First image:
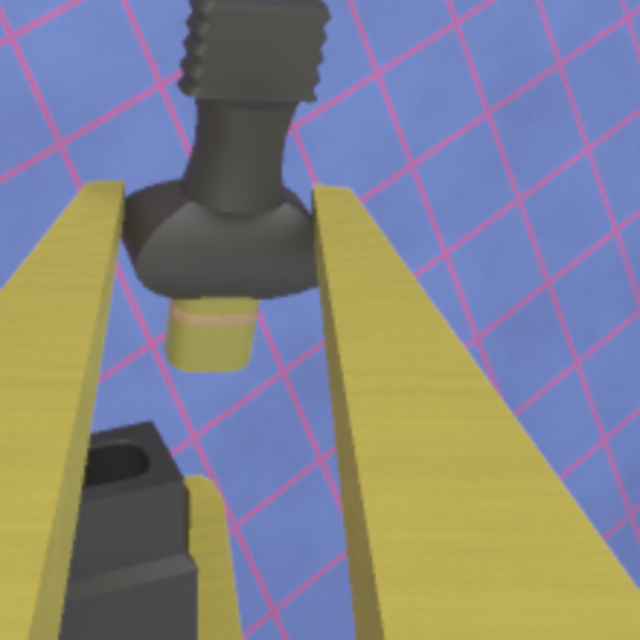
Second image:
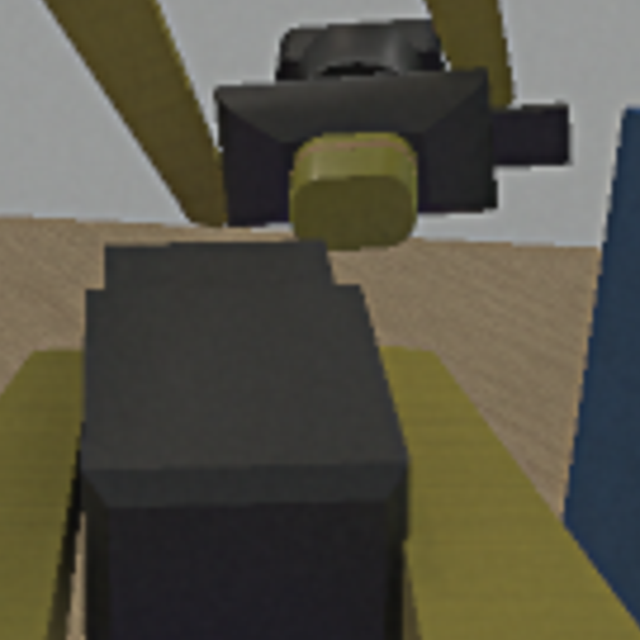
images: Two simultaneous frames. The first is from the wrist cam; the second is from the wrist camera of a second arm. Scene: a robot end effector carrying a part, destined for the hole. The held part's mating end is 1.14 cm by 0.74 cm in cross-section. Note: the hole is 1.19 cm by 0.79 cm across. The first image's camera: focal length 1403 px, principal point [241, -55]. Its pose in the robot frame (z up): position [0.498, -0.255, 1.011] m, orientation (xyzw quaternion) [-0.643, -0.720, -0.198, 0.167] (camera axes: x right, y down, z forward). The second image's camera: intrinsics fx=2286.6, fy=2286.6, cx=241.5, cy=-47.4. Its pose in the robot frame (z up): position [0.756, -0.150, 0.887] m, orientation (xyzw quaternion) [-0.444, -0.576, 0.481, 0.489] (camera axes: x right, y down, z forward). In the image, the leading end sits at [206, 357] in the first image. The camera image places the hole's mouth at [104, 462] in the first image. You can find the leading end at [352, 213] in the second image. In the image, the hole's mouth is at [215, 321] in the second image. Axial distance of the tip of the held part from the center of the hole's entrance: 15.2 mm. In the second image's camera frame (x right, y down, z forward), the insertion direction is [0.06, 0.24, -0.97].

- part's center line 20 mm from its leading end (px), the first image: [227, 218]
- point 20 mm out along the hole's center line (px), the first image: [103, 329]
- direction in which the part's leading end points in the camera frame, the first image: [-0.14, 0.96, 0.24]
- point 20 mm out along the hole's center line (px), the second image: [205, 234]
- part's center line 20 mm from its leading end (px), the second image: [357, 137]
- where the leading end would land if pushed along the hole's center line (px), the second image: [372, 278]
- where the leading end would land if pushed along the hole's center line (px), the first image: [204, 457]
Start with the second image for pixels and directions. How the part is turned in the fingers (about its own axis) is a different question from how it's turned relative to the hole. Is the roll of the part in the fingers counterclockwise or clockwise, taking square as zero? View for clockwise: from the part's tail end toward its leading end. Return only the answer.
counterclockwise
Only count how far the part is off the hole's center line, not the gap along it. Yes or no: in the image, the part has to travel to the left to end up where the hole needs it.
Yes
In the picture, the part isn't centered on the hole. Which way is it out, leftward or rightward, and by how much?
Rightward, 13.4 mm
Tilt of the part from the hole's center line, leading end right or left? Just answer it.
left
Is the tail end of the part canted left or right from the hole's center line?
right
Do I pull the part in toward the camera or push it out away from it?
Push it out away from the camera, 0.9 mm.
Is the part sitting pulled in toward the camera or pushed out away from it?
Pulled in toward the camera, 0.9 mm.
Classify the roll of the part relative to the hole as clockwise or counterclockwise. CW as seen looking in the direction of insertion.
clockwise
